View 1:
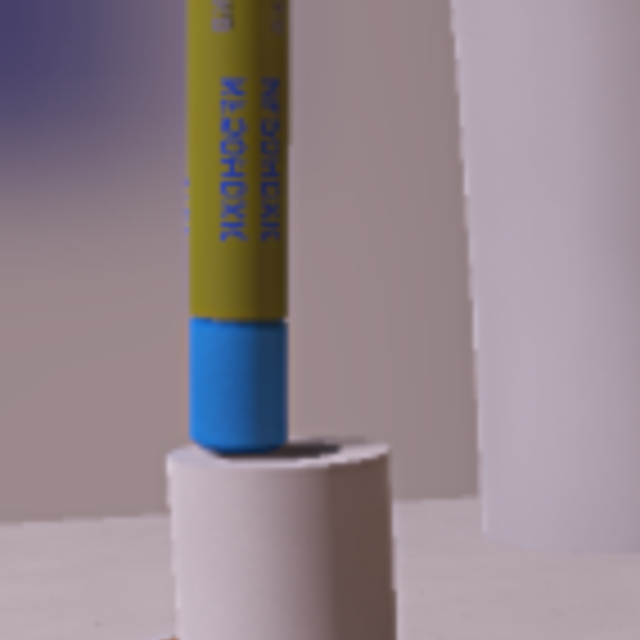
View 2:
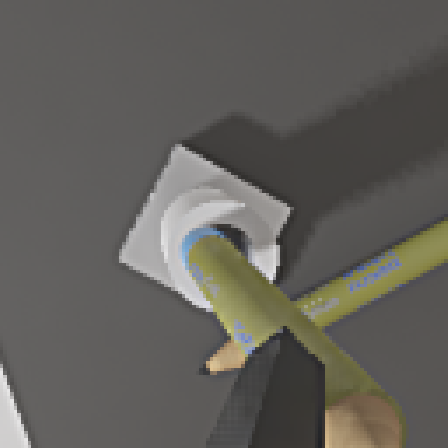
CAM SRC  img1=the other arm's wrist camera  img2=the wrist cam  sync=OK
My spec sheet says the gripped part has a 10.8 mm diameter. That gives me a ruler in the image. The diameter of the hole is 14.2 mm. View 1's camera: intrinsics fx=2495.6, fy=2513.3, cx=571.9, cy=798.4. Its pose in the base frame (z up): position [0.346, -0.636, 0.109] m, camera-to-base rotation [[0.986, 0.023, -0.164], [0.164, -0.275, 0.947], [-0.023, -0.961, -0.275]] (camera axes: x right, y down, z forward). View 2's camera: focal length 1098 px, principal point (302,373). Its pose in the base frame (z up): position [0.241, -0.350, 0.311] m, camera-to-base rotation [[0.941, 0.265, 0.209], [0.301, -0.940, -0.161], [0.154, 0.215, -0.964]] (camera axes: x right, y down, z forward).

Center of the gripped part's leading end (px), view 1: (239,447)
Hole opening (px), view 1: (278,451)
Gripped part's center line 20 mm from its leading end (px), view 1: (238,261)
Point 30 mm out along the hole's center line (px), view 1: (263,169)
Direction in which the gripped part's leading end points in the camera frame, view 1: [-0.04, 0.95, 0.31]
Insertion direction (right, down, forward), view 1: [0.02, 0.96, 0.28]
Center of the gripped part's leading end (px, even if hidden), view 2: (203,250)
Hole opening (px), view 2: (223,256)
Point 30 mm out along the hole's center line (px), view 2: (236,273)
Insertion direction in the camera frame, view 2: [-0.15, -0.21, 0.96]
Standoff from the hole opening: 0.5 mm
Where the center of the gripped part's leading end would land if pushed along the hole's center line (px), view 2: (203,250)
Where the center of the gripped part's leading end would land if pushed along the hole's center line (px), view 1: (239,451)

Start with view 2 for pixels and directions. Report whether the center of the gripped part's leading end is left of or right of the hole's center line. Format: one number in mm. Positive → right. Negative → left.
-4.3
